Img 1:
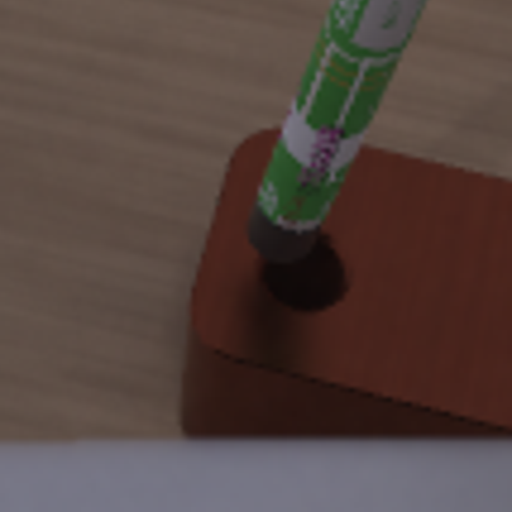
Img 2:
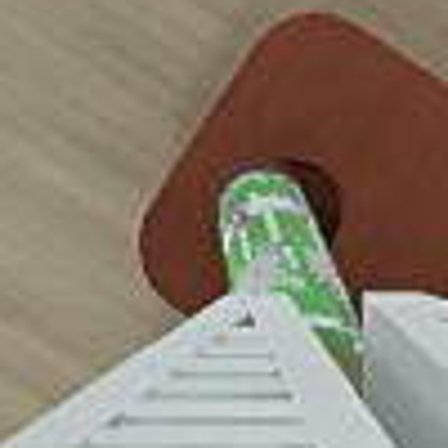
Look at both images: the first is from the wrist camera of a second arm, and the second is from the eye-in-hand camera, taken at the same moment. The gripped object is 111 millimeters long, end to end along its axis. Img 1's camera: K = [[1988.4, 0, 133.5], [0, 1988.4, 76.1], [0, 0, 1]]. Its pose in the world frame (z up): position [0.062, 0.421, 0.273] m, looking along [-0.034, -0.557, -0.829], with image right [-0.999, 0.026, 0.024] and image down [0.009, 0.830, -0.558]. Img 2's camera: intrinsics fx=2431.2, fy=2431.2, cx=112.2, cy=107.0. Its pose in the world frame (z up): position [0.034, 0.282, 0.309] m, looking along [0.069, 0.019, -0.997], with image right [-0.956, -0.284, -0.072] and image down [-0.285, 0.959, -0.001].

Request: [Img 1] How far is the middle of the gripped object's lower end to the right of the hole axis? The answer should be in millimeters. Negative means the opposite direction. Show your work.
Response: Leading end at [279, 233], hole at [304, 269]
Gap along the axis ≈ 8.0 mm
Pushed straight in, it lands at [274, 262]
Its miss has a component of 30.9 px to the left
Scale that way ≈ 7.38 px/mm
Offset = 30.9 / 7.38 = 4.2 mm
So: -4.2
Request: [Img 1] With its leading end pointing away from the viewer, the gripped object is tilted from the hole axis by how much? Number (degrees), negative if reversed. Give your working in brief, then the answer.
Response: If it were straight, the gripped object would be seen about 30° from end-on
It's seen about 27° from end-on
Its tail end leans 30 - 27 = 3° toward the viewer, so its leading end points away from the viewer
So: 3
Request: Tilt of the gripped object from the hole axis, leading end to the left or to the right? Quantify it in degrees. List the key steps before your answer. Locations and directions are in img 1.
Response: Leading end at [279, 233]
50 mm back along its center line: [358, 48]
If it were straight, that would be at [317, 13]
The difference has a component of 47.2 px to the right
At about 9.01 px/mm, that's 47.2 / 9.01 = 5.2 mm
Its tail end leans asin(5.2 / 50) = 6° that way, so its leading end points to the left
So: 6° left
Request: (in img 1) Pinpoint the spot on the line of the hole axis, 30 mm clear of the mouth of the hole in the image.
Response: [327, 153]
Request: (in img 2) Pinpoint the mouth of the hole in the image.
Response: [290, 217]
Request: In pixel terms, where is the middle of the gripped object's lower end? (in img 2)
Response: [258, 199]
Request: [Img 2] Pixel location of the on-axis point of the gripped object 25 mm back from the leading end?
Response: [269, 236]
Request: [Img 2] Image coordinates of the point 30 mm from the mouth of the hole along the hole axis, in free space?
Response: [291, 230]
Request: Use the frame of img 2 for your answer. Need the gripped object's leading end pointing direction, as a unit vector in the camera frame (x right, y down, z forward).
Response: [0.01, -0.11, 0.99]
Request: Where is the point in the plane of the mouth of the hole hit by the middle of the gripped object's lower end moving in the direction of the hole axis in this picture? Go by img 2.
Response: [259, 197]
